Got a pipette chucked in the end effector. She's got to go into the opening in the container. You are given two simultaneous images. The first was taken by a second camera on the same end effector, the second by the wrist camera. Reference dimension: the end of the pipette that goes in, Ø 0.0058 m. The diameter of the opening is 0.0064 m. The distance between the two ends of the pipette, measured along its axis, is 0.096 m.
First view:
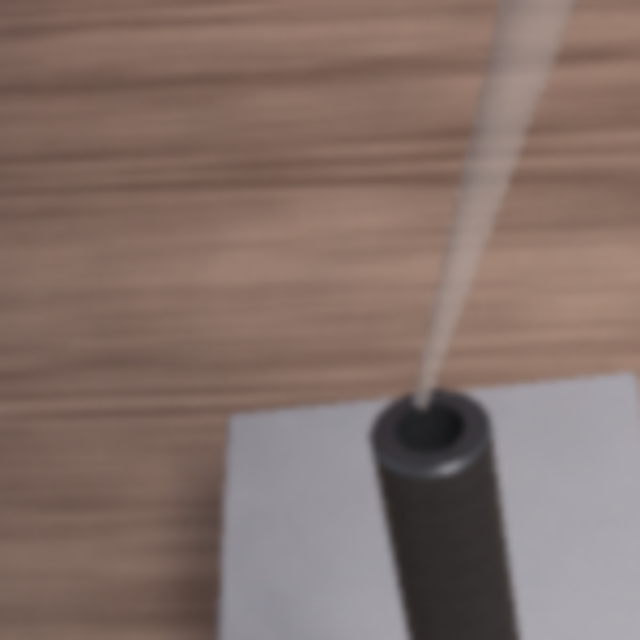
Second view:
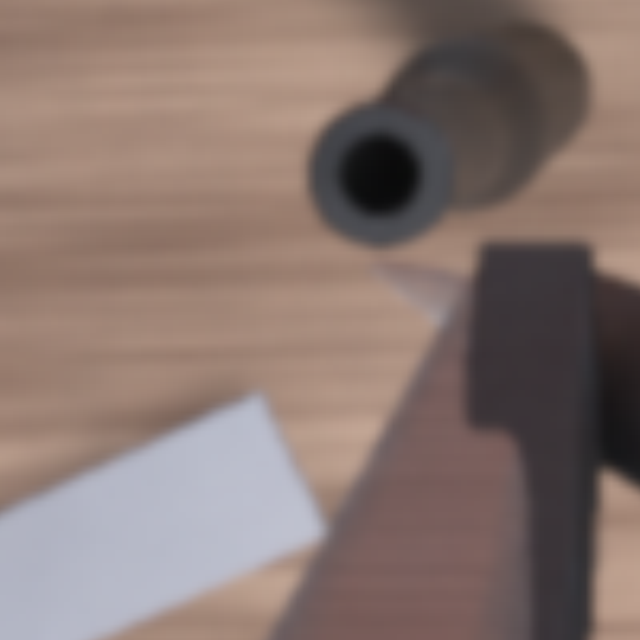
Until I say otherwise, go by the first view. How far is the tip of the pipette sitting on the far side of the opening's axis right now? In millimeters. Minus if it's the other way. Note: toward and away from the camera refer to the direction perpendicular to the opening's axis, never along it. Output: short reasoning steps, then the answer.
Leading end at (419, 402), opening at (429, 428)
Gap along the axis ≈ 8.8 mm
Pushed straight in, it lands at (431, 475)
Its miss has a component of 46.7 px toward the camera
Scale that way ≈ 8.0 px/mm
Offset = 46.7 / 8.0 = 5.8 mm
Answer: -5.8
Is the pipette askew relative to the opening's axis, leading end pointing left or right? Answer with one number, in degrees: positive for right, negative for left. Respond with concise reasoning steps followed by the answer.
Leading end at (419, 402)
30 mm back along its center line: (501, 122)
If it were straight, that would be at (375, 111)
The difference has a component of 122.2 px right
At about 13.39 px/mm, that's 122.2 / 13.39 = 9.1 mm
Its tail end leans asin(9.1 / 30) = 18° that way, so its leading end points left
Answer: -18
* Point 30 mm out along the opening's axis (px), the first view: (389, 157)
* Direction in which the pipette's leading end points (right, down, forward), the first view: [-0.31, 0.72, 0.63]
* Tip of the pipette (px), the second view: (376, 265)
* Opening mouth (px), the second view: (379, 175)
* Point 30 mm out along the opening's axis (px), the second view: (325, 207)
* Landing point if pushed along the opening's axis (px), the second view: (389, 254)
